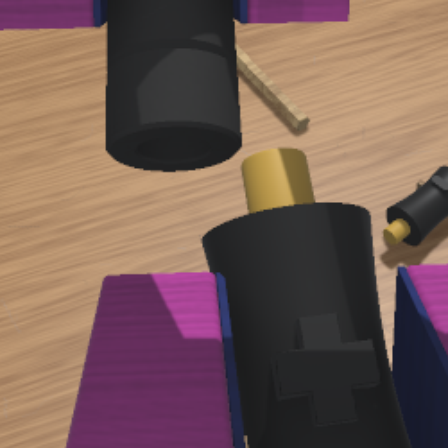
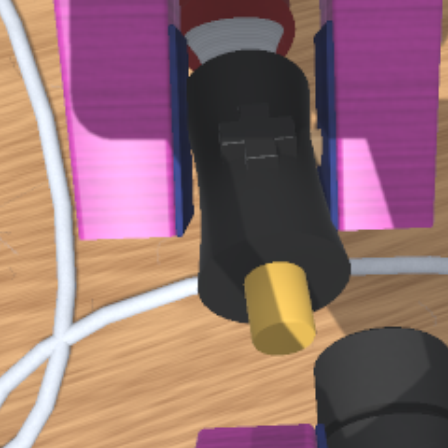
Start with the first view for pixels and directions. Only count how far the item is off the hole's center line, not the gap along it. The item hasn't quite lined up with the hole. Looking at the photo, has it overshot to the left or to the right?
It has overshot to the right.

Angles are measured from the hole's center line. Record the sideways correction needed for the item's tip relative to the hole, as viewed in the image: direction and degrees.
Right, 5°

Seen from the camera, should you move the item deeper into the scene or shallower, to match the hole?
Deeper
